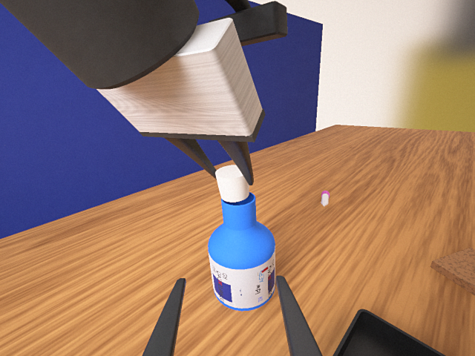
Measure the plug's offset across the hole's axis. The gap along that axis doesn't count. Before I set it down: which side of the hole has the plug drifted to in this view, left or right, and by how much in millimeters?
Left, 3 millimeters
